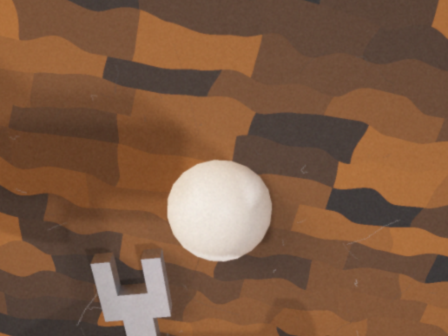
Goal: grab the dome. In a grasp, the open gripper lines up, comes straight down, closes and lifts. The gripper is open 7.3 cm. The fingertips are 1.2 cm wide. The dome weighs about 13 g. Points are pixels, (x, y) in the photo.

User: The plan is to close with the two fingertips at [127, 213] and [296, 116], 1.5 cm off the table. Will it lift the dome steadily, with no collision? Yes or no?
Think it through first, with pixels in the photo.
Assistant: Way in: clear.
Between the pads: nothing. They close 0.1 cm to the side of it.
Answer: No
